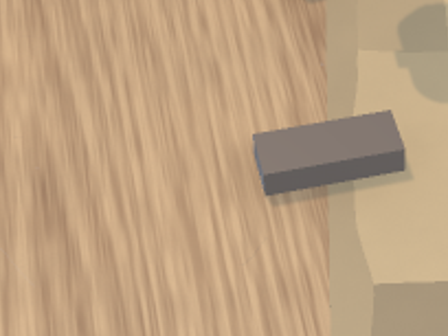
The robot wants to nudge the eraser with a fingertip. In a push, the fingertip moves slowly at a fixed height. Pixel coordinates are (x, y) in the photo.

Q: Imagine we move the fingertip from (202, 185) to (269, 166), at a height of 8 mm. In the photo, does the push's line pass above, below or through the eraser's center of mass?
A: Through it

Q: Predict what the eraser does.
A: It slides along with almost no turn.
